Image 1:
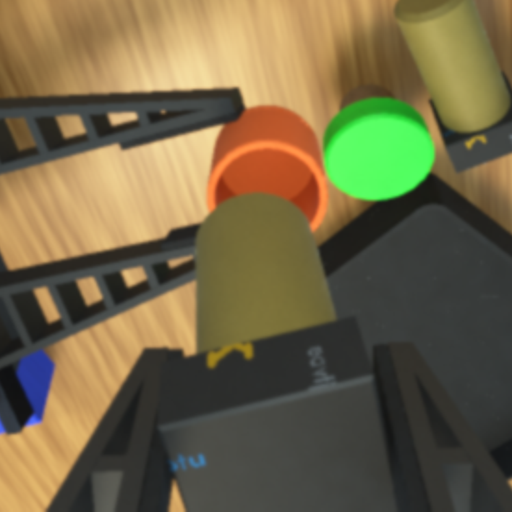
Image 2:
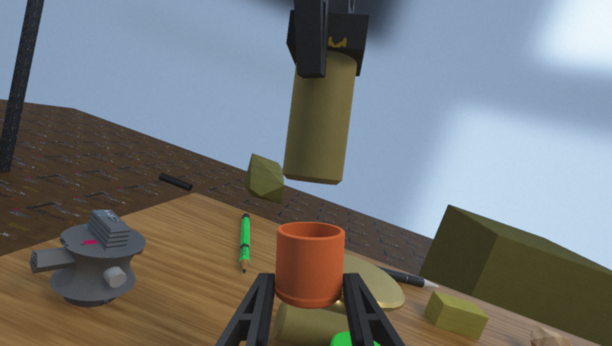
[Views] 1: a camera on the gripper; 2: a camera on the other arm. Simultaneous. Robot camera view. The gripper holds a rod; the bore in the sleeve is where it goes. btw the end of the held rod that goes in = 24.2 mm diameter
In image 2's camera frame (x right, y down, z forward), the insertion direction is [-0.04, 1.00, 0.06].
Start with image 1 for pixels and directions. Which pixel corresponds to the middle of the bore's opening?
x=267, y=197

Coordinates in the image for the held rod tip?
x=254, y=240

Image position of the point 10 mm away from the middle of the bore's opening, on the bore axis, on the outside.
x=267, y=217

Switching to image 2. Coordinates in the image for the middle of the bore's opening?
x=310, y=229

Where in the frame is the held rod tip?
x=311, y=181

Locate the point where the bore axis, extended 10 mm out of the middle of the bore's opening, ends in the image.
x=311, y=205

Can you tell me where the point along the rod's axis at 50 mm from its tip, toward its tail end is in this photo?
x=327, y=58

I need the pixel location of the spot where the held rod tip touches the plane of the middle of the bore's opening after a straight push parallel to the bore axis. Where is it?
x=309, y=231

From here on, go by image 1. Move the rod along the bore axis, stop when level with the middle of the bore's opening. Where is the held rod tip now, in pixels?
x=255, y=198

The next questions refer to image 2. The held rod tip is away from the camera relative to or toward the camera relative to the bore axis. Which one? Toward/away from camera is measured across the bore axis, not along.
Toward

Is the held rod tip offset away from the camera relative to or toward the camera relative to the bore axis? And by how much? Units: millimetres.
Toward, 2.8 mm

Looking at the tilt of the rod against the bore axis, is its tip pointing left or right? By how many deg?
Left, 4.8°

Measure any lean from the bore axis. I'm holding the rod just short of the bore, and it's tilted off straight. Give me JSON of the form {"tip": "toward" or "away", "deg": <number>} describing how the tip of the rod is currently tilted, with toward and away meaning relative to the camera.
{"tip": "toward", "deg": 3.5}

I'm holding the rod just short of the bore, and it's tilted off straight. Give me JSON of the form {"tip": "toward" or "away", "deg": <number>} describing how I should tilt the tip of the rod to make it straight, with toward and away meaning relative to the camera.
{"tip": "away", "deg": 3.5}

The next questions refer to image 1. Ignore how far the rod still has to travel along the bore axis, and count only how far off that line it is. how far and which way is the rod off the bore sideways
2.8 mm left

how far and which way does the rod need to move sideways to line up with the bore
2.8 mm right
